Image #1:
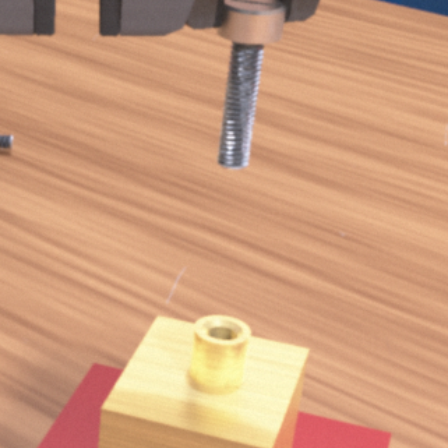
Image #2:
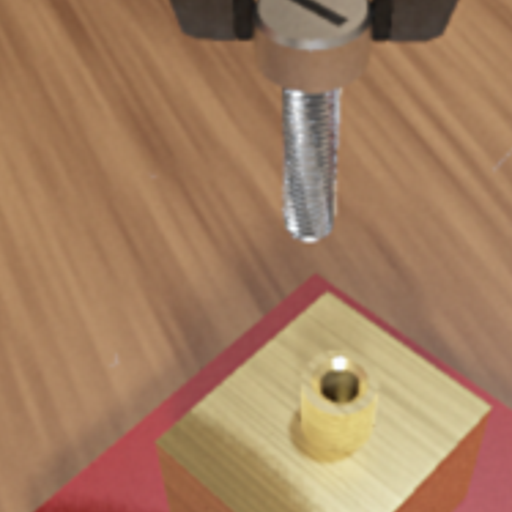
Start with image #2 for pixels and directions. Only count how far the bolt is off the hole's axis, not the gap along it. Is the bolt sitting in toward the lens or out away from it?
in
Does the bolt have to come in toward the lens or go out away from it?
out
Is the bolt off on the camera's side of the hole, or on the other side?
the camera's side
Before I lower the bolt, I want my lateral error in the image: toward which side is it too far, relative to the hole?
The left.
